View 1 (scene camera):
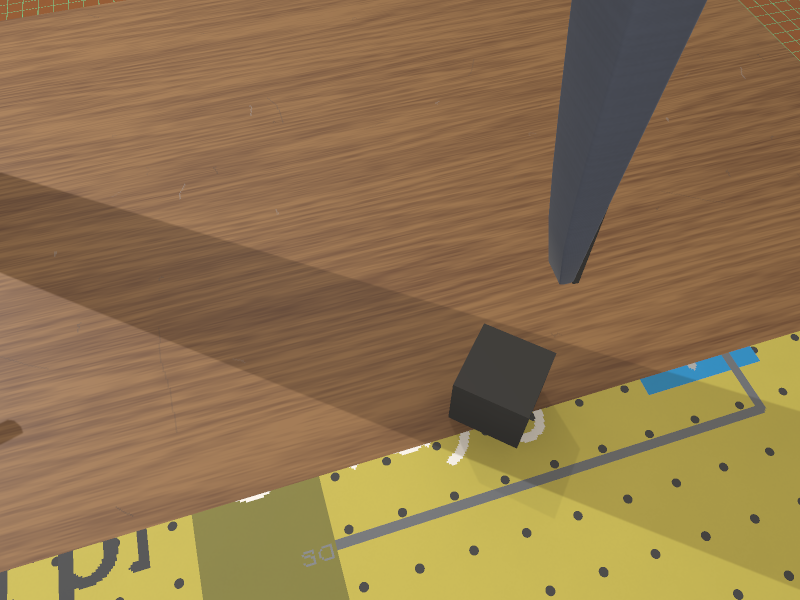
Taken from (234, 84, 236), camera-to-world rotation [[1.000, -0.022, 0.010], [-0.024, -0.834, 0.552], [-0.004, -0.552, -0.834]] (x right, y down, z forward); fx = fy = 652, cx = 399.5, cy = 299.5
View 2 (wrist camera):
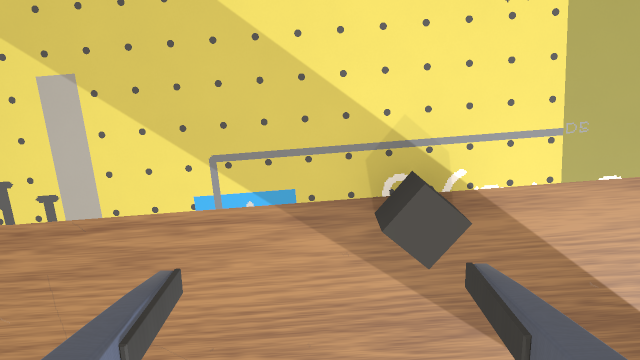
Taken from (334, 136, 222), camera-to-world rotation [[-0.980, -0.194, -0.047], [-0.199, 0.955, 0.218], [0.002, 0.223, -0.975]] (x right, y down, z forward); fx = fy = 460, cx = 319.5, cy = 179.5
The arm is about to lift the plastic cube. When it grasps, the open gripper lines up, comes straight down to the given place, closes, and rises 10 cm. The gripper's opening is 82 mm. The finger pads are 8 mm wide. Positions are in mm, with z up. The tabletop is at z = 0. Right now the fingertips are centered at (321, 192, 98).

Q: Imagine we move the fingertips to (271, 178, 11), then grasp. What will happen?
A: It slips out as the fingers close.
